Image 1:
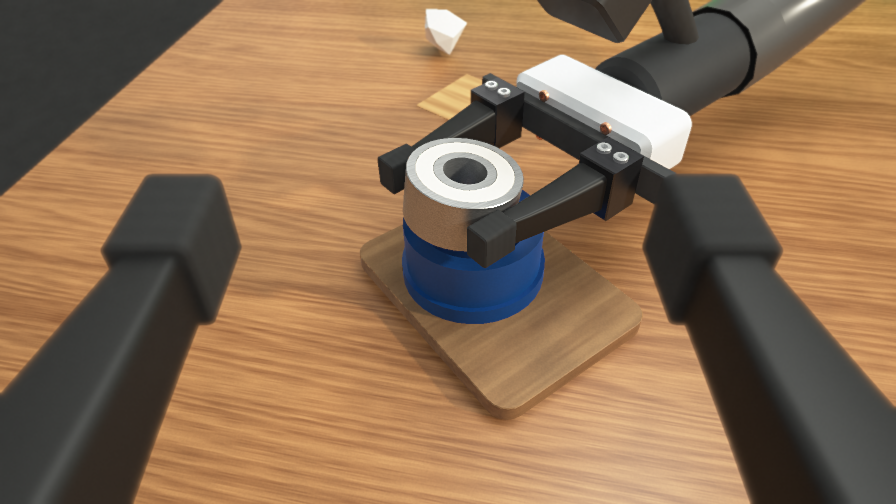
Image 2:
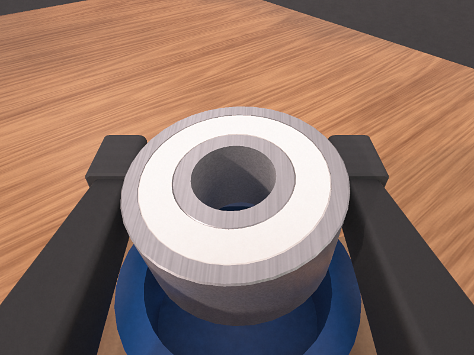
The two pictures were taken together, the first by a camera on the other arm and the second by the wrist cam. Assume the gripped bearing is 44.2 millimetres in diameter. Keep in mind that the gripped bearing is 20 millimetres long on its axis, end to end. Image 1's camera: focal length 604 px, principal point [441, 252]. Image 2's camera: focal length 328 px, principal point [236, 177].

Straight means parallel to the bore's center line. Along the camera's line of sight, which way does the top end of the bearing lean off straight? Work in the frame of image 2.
Toward the camera

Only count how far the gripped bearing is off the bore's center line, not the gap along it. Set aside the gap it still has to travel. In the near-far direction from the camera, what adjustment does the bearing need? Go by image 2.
Move it nearer the camera.

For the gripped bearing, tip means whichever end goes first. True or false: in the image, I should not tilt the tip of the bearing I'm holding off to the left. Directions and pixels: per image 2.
False

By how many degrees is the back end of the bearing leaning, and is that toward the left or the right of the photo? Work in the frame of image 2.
4°, toward the left.
